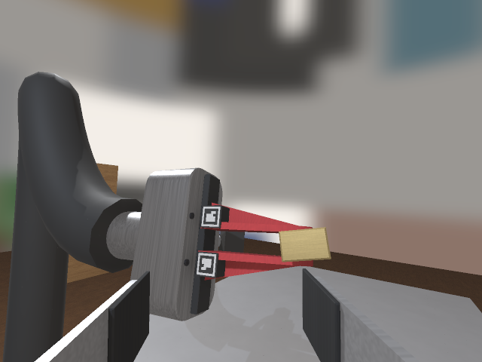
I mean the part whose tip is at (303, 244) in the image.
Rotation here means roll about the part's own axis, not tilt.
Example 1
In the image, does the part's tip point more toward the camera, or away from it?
Toward
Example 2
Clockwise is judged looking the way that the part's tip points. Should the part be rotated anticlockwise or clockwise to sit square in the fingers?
Anticlockwise
